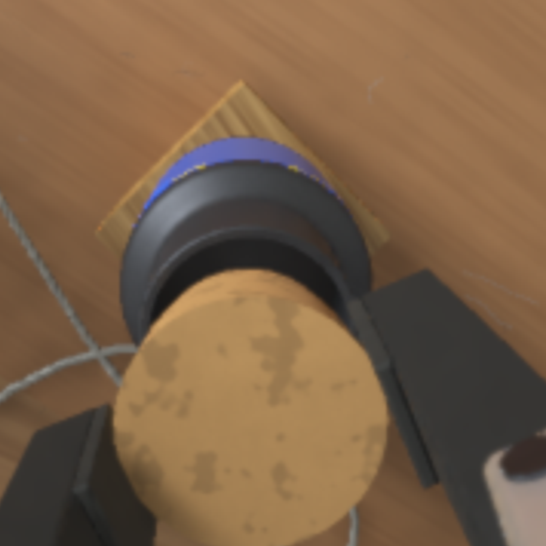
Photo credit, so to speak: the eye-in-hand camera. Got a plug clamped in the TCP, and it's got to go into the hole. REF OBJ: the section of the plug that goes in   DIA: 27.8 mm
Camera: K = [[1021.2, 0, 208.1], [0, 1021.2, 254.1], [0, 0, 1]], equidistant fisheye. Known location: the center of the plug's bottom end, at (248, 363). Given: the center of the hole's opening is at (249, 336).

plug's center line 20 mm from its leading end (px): (250, 416)
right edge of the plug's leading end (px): (343, 357)
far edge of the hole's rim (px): (254, 431)
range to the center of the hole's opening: 14.4 cm
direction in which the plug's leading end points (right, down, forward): [0.02, -0.19, 0.98]
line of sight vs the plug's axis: 17°
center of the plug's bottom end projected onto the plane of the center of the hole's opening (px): (246, 338)
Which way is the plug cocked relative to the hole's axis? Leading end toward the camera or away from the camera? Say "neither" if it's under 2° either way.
neither
